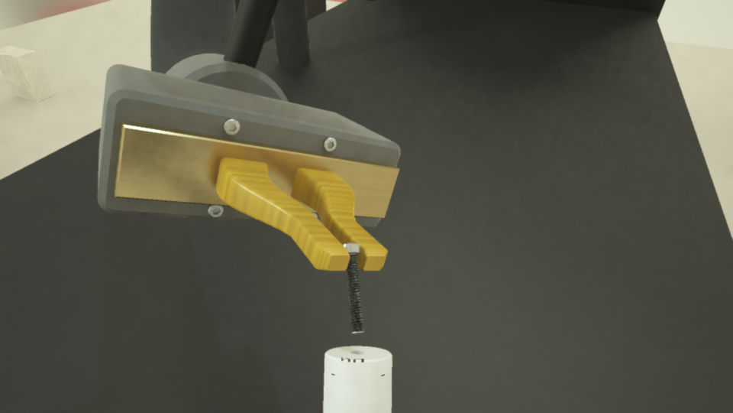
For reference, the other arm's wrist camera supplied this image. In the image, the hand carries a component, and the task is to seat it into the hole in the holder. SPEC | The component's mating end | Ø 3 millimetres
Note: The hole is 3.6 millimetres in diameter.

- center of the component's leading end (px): [357, 333]
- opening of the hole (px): [358, 352]
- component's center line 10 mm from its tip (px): [353, 287]
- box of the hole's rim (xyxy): [350, 350, 366, 354]
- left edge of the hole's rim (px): [350, 352]
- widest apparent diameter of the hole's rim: 16 px
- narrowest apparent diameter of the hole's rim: 4 px
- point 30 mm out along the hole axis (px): [360, 215]
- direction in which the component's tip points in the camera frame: [0.10, 0.94, -0.34]
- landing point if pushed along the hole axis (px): [357, 352]
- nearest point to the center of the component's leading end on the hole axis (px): [358, 333]

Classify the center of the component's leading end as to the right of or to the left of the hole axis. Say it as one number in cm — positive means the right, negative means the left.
-0.02

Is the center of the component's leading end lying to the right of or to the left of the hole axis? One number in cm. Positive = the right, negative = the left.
-0.02

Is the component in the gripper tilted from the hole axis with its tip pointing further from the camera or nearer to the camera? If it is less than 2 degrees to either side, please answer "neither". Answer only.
nearer

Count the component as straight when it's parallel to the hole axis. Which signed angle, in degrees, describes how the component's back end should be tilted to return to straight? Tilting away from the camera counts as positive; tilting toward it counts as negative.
-13°

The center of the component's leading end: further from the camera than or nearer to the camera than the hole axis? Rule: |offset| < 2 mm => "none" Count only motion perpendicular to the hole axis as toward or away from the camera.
none
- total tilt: 15 degrees
